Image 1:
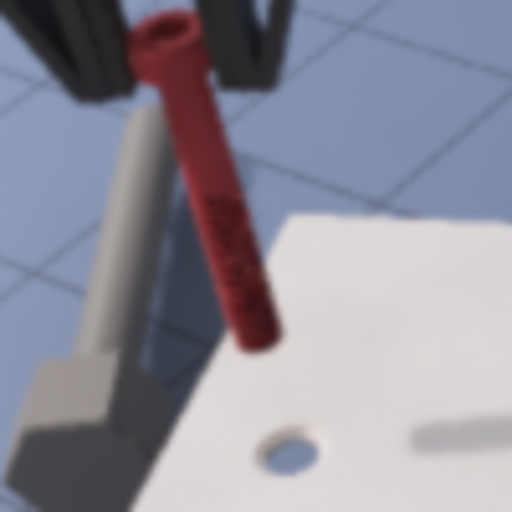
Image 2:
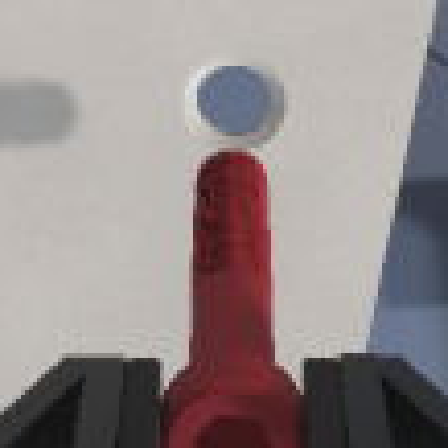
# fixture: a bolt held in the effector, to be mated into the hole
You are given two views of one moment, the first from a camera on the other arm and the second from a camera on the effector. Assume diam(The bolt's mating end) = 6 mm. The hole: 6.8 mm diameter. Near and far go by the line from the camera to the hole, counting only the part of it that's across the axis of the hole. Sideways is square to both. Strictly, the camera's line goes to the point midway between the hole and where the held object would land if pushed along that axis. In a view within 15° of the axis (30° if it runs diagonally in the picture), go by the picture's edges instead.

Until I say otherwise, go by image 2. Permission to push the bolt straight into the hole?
Yes. It's lined up and straight, so push it straight in.
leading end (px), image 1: (260, 339)
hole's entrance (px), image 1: (291, 451)
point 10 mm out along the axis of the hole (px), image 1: (274, 390)
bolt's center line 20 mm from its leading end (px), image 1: (220, 206)
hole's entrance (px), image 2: (234, 104)
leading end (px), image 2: (231, 181)
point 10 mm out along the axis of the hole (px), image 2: (232, 144)
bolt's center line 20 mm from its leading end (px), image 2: (231, 285)
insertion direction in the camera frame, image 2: [0.02, -0.36, 0.93]
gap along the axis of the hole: 18.1 mm
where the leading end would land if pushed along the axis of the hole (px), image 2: (234, 104)
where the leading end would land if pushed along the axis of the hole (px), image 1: (291, 451)
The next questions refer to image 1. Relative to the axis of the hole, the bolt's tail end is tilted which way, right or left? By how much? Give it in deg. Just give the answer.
1 degree left
